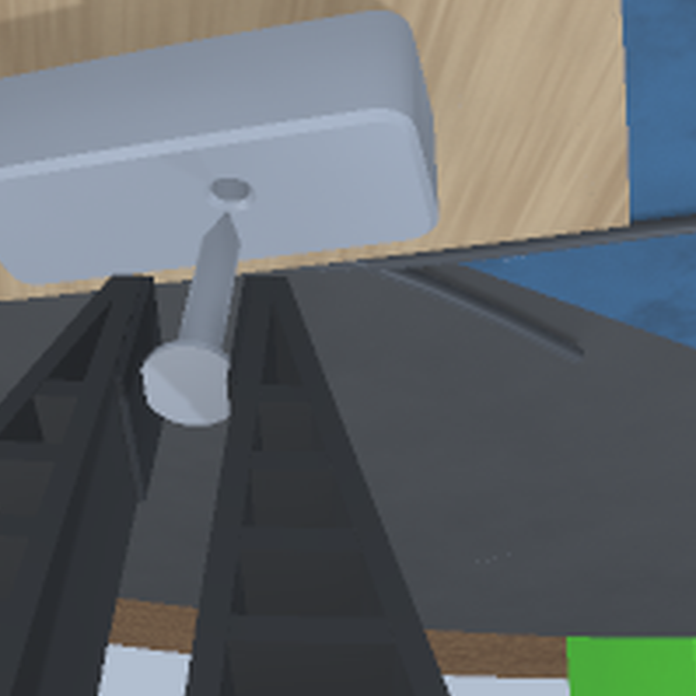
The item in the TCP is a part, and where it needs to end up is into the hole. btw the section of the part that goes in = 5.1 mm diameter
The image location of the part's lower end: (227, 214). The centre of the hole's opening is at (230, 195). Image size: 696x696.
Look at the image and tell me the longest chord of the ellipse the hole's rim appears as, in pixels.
39 px
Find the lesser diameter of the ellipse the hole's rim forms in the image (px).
24 px
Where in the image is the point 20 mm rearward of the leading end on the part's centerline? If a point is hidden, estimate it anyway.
(209, 299)
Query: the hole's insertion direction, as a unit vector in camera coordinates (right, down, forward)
[0.02, -0.79, 0.61]
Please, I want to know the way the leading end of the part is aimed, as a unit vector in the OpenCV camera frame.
[0.03, -0.51, 0.86]
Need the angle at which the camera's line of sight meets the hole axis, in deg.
52°
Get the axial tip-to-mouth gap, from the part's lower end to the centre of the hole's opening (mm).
4.0 mm
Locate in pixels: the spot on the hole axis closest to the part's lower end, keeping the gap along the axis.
(227, 218)
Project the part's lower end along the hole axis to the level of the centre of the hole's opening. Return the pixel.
(230, 191)
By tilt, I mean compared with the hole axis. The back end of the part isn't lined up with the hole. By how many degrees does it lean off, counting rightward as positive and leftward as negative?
-3°
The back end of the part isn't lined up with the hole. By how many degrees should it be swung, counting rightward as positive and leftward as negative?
+3°
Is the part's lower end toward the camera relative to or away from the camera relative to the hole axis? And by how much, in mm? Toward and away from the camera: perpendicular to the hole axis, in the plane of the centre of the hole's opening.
Toward, 0.8 mm
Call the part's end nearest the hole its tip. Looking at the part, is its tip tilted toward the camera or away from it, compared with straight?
away
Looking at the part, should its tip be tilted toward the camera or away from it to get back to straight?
toward
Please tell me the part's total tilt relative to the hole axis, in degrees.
21°
